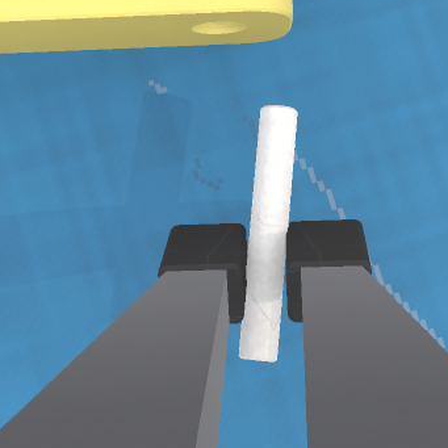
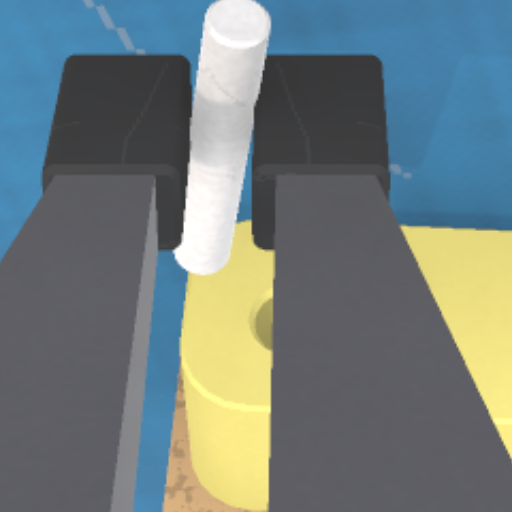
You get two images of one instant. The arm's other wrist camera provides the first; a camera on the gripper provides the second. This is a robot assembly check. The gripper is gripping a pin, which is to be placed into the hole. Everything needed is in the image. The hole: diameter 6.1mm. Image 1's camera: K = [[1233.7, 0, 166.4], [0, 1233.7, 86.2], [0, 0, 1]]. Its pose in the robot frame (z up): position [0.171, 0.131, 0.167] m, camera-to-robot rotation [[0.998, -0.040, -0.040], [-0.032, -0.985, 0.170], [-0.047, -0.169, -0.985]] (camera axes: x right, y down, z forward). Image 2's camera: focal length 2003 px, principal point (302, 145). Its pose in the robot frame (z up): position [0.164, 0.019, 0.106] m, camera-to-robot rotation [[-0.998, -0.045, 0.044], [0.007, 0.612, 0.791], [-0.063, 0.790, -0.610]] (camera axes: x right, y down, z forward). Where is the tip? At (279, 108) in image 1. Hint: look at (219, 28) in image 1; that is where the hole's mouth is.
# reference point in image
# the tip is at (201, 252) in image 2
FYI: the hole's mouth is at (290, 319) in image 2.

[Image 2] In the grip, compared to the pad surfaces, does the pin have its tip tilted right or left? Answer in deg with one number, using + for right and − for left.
-7
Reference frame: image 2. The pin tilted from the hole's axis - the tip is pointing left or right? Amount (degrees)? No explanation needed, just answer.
left, 7 deg
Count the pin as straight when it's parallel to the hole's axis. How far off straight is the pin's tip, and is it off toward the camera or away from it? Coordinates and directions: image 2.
3°, away from the camera
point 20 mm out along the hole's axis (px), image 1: (225, 184)
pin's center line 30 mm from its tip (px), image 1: (258, 352)
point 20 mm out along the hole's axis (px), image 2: (287, 181)
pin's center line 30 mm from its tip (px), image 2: (237, 27)
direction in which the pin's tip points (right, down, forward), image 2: [-0.12, 0.57, 0.81]
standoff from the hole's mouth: 10.8 mm
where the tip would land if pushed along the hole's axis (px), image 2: (207, 323)
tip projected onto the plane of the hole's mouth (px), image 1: (275, 24)
